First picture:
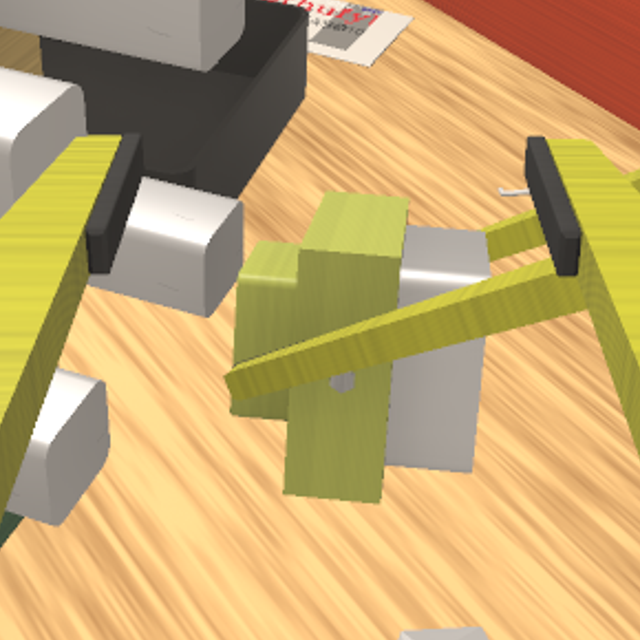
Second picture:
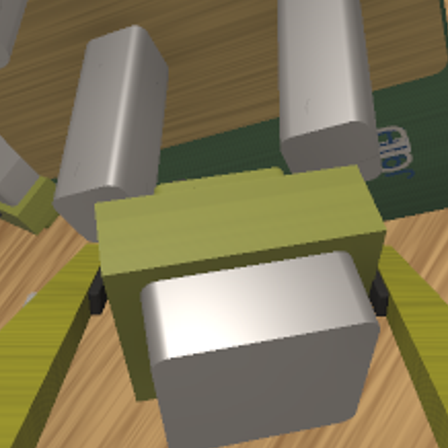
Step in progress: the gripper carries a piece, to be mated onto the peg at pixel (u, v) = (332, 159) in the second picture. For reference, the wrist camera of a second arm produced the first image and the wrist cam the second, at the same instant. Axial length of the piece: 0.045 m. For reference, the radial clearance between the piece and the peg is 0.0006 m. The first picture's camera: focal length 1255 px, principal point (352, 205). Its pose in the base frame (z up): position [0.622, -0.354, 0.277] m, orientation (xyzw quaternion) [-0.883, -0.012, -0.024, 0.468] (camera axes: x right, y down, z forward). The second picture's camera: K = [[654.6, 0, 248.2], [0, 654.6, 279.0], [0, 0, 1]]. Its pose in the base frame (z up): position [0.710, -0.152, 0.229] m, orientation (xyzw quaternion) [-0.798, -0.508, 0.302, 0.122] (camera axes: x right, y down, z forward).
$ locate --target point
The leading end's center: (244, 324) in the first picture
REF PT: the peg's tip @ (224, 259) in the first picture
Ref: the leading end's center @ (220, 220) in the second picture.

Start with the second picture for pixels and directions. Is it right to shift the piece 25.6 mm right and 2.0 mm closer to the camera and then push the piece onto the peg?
No. Tilt the piece's rear end 13° left and 5° farther from the camera, pivoting on its leading end. Twist it 22° counterclockwise, as seen from its rear end. Then make that move, and guide it straight on.
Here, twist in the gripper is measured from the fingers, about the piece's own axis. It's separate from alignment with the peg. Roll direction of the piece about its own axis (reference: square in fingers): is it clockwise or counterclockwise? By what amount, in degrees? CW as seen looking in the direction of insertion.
1° counterclockwise
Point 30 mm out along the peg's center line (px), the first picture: (357, 293)
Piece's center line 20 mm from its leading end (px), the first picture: (349, 334)
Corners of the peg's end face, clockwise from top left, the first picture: (244, 194), (243, 270), (204, 325), (203, 246)
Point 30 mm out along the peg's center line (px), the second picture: (340, 267)
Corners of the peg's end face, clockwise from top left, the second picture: (275, 141), (366, 117), (384, 177), (302, 196)
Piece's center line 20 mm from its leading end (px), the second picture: (238, 290)
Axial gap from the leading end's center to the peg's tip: 15.4 mm
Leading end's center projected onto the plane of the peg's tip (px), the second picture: (222, 168)
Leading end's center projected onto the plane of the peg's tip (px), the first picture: (171, 304)
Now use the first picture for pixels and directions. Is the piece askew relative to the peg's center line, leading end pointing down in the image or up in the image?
Down
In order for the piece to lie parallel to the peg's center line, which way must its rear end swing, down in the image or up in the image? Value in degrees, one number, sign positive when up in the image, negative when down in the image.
-10
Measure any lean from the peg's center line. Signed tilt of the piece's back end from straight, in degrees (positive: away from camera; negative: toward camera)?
+10°
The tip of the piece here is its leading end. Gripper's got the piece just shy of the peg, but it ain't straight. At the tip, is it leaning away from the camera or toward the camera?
Toward
